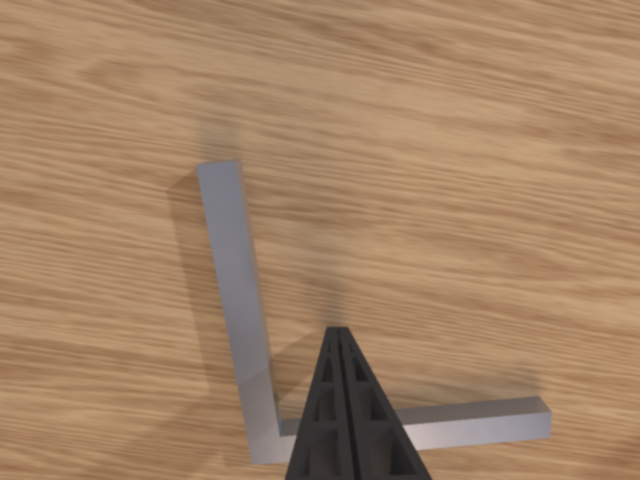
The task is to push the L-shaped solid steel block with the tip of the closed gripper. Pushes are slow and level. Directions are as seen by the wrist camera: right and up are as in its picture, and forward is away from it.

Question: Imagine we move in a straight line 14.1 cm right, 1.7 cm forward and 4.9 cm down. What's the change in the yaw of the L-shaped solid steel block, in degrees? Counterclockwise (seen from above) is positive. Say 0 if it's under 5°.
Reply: 0

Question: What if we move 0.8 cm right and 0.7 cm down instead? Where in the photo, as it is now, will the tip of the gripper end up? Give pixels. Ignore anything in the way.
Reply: (355, 354)

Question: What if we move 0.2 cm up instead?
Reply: (336, 335)

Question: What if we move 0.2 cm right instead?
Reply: (341, 339)
